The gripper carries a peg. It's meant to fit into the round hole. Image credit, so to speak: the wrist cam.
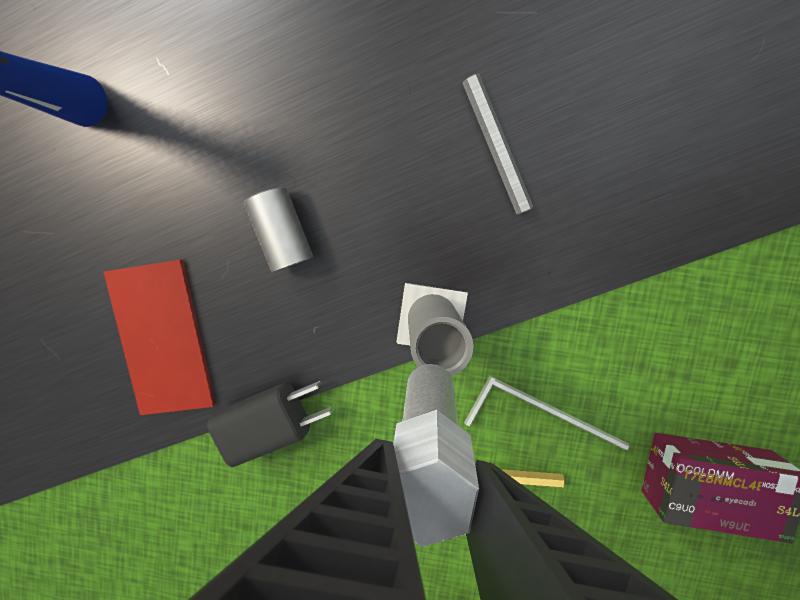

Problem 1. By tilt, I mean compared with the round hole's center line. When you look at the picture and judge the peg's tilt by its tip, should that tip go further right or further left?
The tip should go further left.

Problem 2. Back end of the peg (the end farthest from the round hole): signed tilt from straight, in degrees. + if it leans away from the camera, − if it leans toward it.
2°

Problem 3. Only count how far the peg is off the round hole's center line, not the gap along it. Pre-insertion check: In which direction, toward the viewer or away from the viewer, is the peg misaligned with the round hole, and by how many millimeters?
Away from the viewer, 10 mm

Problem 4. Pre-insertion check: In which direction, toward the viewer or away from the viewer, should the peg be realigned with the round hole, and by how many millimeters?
Toward the viewer, 10 mm

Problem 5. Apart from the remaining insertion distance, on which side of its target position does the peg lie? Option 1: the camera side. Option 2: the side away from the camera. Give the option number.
2

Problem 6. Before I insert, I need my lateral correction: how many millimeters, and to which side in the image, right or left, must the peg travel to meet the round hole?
7 mm, right

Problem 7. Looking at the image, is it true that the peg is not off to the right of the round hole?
Yes

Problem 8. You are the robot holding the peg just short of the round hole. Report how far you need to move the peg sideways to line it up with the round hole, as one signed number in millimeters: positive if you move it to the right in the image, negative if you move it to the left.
+7 mm
